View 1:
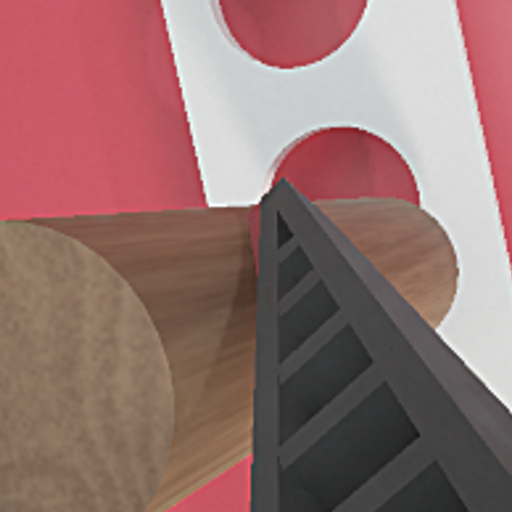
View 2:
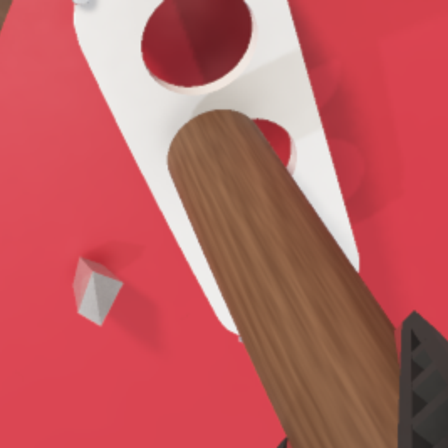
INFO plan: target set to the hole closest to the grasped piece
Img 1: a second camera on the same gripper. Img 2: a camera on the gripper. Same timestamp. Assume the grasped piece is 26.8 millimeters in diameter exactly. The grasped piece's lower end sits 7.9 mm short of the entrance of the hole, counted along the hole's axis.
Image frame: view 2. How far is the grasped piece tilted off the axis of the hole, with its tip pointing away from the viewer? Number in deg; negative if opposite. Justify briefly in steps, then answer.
If it were straight, the grasped piece would be seen about 30° from end-on
It's seen about 32° from end-on
Its back end leans 32 - 30 = 2° away from the viewer, so its tip points toward the viewer
So: -2
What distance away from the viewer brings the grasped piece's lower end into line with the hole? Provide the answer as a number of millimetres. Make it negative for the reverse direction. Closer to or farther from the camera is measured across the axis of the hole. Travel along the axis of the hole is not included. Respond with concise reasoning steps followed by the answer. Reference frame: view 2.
View 2: tip at [215, 154], hole at [247, 165]
View 1: tip at [382, 273], hole at [338, 210]
Let g be the gap along the axis, d the offset away from view 2's camera, and s the offset to the right in view 2
s ≈ -6.3 mm
In view 2 it looks -7.0 mm out along the axis: 0.54 g + 0.84 d + 0.02 s = -7.0
In view 1 it looks 12.3 mm across the axis (down is positive): -0.99 d + 0.12 s = 12.3
Solving: g = 7.8 mm, d = -13.2 mm
So: 13.2
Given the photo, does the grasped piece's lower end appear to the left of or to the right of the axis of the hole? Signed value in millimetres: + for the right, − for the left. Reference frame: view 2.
-6.3
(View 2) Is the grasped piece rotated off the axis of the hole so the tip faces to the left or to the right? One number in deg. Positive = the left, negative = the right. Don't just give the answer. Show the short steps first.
Tip at [215, 154]
50 mm back along its center line: [274, 261]
If it were straight, that would be at [266, 260]
The difference has a component of 6.4 px to the right
At about 4.66 px/mm, that's 6.4 / 4.66 = 1.4 mm
Its back end leans asin(1.4 / 50) = 2° that way, so its tip points to the left
So: 2
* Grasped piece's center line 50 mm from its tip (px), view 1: [301, 301]
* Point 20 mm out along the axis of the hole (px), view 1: [311, 215]
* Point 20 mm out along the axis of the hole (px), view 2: [265, 200]
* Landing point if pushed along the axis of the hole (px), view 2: [209, 141]
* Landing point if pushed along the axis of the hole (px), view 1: [391, 269]
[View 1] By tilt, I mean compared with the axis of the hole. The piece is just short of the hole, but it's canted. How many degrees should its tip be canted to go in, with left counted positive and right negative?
+2°
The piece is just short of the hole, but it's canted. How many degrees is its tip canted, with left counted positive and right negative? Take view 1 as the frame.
-2°
